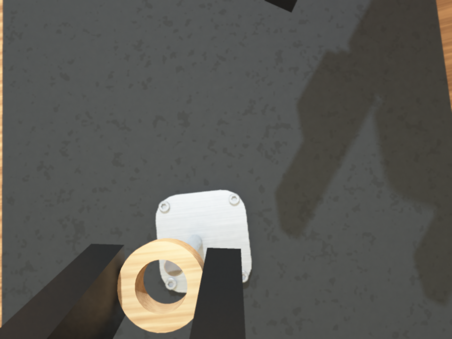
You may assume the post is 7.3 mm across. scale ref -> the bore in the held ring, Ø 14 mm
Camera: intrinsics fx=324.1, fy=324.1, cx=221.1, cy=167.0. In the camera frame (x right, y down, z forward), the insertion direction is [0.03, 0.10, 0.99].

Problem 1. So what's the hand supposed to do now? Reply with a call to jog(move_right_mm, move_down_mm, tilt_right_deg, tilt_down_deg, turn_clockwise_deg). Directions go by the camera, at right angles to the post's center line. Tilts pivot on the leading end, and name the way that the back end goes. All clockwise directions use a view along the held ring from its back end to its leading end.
jog(-0.5, -1.0, 0, 0, 0)
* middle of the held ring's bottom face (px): (167, 278)
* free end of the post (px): (174, 265)
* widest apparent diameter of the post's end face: 19 px
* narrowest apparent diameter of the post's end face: 18 px
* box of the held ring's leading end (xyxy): [127, 238, 207, 320]
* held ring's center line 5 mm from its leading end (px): (163, 283)
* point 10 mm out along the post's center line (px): (168, 272)
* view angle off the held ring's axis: 17 degrees
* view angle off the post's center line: 15 degrees
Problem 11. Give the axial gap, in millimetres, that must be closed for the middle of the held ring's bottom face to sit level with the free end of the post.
Can't tell exactly when looking along the axis: roughly 9 to 22 mm. A look from the side would settle it.
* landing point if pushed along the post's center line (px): (175, 268)
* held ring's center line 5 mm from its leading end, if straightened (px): (163, 283)
